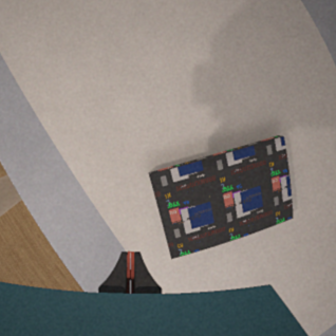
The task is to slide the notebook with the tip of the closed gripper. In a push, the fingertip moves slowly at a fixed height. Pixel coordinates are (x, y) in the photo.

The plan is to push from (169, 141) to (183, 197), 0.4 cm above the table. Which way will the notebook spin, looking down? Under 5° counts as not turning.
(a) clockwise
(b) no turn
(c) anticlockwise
c
